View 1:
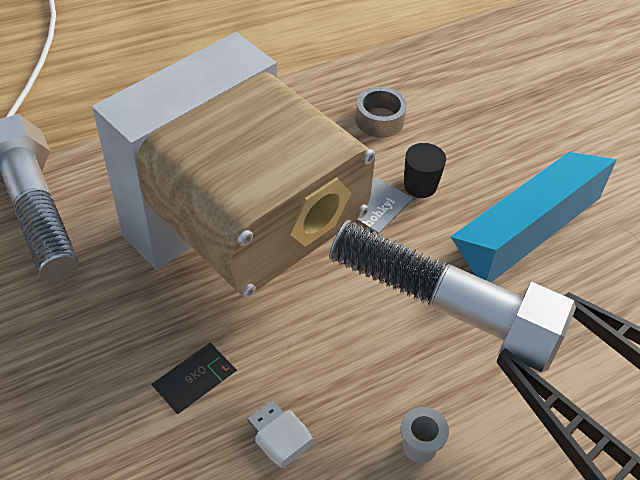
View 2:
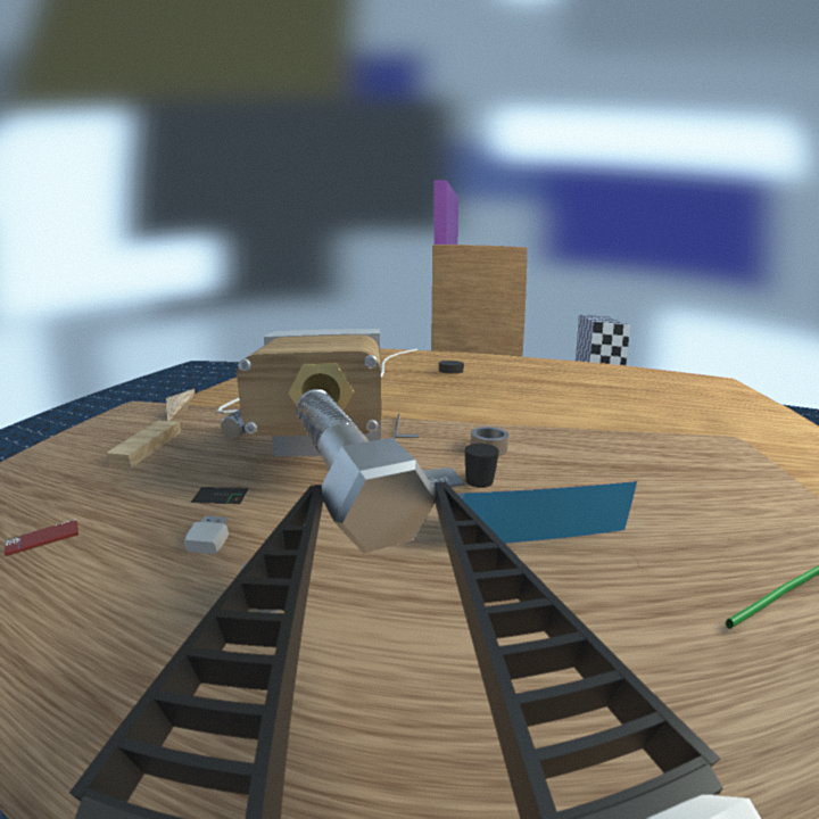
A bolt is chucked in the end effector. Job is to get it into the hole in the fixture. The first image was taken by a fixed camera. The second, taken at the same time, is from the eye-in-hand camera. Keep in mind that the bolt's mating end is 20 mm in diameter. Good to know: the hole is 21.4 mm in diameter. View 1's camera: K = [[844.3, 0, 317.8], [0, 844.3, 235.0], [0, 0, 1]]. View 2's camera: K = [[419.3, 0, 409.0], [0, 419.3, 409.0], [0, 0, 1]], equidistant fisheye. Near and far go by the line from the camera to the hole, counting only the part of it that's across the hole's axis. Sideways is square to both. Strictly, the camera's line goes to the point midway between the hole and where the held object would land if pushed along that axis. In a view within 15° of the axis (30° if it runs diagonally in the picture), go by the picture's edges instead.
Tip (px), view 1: (338, 239)
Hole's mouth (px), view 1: (321, 213)
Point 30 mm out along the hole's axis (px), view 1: (370, 254)
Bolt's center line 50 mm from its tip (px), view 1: (446, 288)
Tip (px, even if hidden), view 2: (314, 407)
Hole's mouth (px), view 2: (320, 392)
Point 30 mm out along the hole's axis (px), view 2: (313, 409)
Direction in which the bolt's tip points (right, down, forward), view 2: [-0.43, -0.33, 0.84]
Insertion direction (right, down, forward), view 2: [-0.09, -0.30, 0.95]
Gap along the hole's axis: 13.1 mm
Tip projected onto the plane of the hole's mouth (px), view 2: (317, 400)
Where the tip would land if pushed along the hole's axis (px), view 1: (317, 222)
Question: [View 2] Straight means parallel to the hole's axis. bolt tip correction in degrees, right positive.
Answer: 20
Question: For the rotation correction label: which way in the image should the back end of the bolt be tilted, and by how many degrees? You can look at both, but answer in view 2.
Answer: Left, 20°
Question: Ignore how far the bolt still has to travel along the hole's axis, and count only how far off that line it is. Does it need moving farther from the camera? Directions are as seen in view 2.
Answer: No.
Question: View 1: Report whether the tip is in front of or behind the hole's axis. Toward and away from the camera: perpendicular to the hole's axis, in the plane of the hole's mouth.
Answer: Behind
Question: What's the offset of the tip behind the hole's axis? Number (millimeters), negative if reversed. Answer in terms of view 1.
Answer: 2.5
